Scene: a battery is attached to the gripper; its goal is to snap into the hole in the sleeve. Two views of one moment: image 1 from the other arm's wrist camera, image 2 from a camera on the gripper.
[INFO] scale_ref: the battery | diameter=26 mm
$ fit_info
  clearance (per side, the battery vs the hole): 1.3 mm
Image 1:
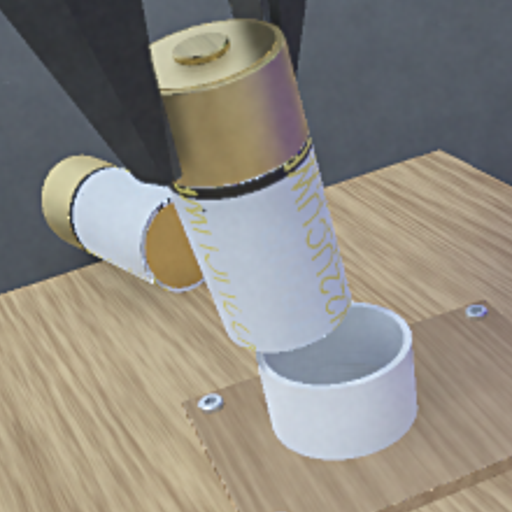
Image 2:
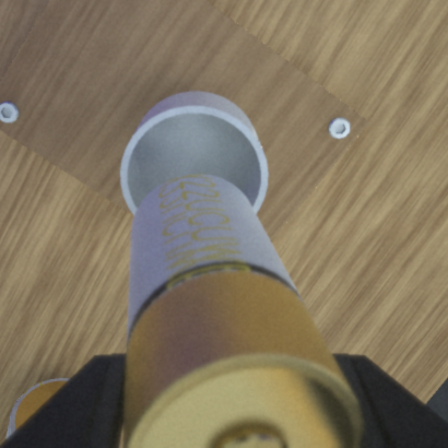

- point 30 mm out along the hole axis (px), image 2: [189, 248]
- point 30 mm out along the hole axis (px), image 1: [310, 198]
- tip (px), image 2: [194, 231]
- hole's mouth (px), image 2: [194, 178]
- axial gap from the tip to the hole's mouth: 5 mm
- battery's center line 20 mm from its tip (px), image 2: [207, 289]

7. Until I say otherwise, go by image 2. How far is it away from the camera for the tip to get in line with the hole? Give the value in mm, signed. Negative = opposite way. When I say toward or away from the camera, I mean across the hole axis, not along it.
-10

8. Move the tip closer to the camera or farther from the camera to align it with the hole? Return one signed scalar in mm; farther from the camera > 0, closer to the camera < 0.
-10
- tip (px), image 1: [288, 311]
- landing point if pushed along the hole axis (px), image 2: [194, 220]
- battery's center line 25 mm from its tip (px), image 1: [251, 198]
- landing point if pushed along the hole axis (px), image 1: [293, 333]

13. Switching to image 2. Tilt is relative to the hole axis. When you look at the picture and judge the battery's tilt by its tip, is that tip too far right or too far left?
The tip is too far left.

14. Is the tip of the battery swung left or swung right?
It's swung left.
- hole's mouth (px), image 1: [333, 342]
